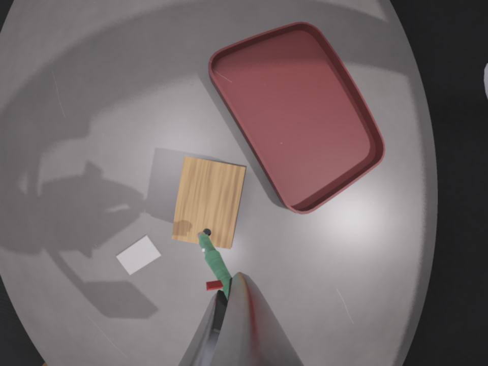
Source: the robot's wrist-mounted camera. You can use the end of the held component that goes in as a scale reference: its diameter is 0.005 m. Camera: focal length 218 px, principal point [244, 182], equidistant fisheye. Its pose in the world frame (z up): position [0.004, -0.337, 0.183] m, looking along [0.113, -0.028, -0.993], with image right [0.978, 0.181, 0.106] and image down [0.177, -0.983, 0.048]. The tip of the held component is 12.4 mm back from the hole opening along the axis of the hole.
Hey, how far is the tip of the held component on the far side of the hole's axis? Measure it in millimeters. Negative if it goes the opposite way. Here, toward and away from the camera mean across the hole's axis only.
-1
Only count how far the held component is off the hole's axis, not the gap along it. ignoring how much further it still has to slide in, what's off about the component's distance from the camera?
it's too close
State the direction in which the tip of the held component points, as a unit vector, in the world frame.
[-0.40, 0.25, -0.88]
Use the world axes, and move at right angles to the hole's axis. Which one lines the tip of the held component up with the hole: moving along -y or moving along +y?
-y
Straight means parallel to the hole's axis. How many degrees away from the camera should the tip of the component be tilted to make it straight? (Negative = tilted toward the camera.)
13°
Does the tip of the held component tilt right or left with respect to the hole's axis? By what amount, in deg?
left, 25°
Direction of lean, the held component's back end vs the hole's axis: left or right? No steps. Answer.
right
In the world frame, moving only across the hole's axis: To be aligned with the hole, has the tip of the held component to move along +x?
yes
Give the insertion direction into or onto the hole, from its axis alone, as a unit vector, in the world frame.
[0.00, 0.00, -1.00]
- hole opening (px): [207, 232]
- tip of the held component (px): [200, 234]
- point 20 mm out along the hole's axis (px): [204, 241]
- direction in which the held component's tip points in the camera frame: [-0.44, -0.36, 0.82]
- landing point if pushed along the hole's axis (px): [202, 229]
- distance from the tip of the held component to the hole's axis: 4 mm
